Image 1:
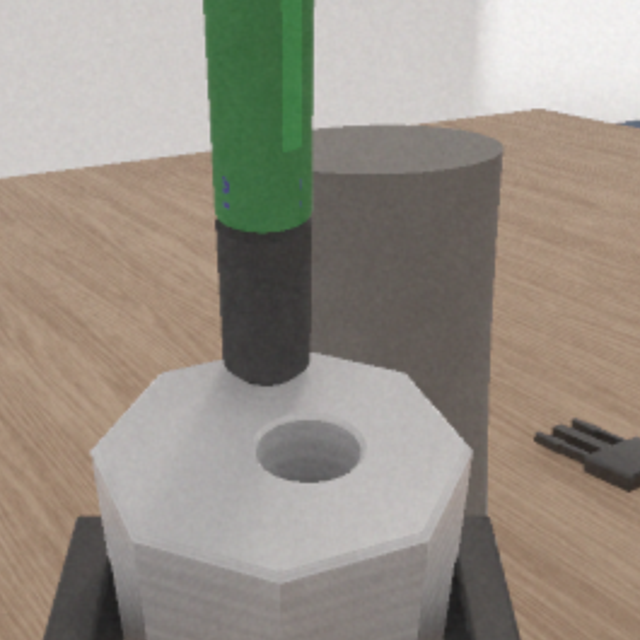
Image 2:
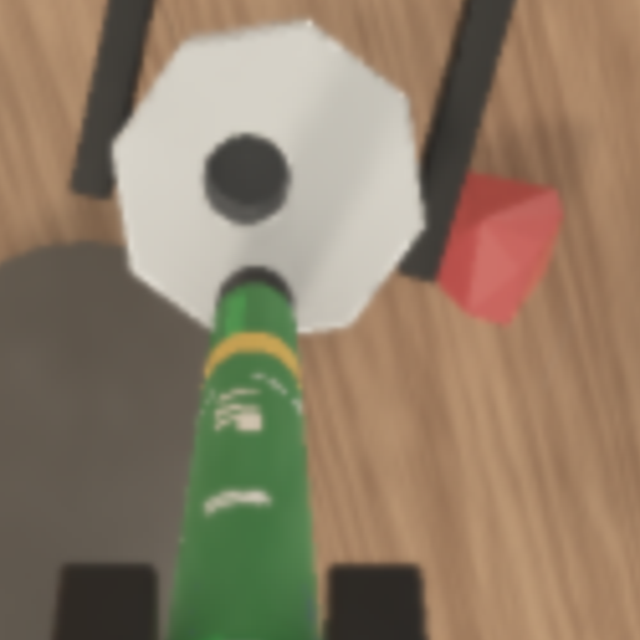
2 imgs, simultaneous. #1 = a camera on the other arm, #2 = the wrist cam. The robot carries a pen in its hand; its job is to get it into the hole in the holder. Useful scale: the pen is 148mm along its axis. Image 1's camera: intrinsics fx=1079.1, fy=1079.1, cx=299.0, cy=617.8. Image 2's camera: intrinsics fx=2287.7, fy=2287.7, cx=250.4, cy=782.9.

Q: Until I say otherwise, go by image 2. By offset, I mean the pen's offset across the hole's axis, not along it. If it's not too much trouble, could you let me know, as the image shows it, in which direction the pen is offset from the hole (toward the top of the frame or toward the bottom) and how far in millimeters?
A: Toward the bottom of the frame, 12.1 mm

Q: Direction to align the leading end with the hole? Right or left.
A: left

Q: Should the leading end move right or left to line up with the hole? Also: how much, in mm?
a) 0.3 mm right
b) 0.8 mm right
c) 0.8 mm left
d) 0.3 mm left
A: c

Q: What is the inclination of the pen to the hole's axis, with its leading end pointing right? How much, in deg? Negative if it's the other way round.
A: 0
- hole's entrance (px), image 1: (308, 446)
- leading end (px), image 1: (266, 367)
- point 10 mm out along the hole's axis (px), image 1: (309, 340)
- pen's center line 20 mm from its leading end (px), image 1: (261, 144)
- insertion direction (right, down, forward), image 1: [0.00, 0.70, 0.72]
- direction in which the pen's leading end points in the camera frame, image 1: [0.00, 0.70, 0.72]
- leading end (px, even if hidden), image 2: (255, 304)
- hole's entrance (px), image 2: (247, 180)
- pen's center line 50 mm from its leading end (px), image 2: (252, 392)
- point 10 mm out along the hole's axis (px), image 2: (246, 189)
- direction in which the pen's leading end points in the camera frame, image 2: [0.01, -0.34, 0.94]
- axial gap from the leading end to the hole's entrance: 0.2 mm
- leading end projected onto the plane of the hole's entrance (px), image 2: (255, 304)
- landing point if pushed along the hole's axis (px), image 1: (266, 369)
